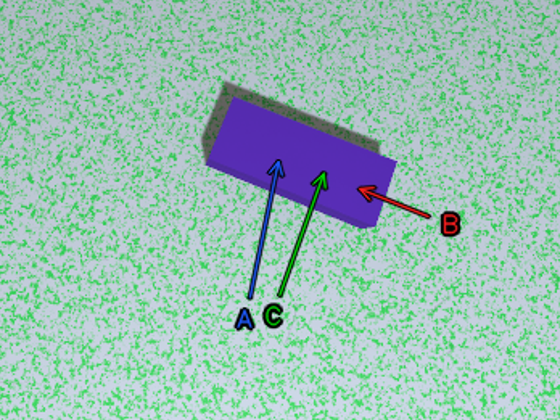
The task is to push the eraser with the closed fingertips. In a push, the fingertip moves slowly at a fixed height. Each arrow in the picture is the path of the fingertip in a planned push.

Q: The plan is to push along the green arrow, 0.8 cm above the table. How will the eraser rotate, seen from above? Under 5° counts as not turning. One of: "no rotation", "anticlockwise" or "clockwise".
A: anticlockwise
